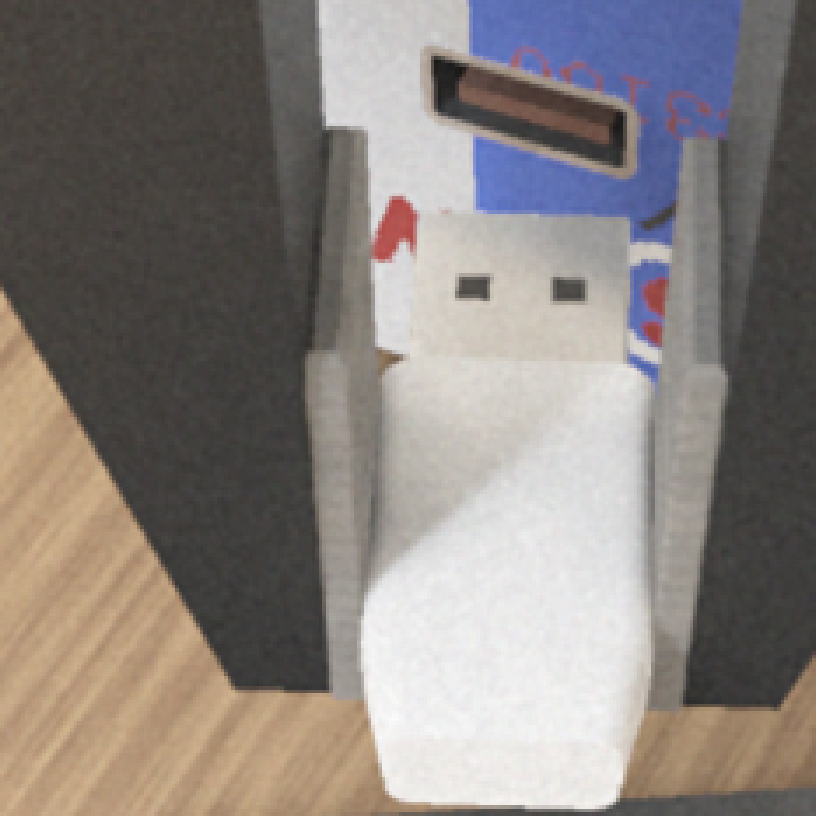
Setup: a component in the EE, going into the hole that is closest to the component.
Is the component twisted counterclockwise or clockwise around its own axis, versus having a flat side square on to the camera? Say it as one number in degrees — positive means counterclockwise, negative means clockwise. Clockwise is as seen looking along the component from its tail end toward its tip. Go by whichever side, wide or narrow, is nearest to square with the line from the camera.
0

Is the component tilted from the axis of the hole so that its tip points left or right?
Left

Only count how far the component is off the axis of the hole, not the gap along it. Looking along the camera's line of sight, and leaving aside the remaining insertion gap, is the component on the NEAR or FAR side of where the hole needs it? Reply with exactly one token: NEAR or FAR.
NEAR

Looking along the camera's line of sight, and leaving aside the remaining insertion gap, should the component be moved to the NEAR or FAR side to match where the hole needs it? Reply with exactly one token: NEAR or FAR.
FAR

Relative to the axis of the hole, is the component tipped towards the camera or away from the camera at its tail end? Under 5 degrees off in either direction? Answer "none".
Towards

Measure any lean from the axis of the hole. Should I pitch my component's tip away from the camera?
No.

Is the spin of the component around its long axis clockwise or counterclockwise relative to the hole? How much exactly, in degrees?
1 degree clockwise
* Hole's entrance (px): (528, 111)
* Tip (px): (523, 238)
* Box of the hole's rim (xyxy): [430, 51, 628, 170]
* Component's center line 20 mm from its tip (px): (512, 524)
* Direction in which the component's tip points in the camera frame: [0.04, -0.88, 0.48]
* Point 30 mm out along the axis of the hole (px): (316, 494)
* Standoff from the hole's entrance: 9.1 mm
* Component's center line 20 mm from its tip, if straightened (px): (381, 502)
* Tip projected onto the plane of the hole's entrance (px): (582, 128)
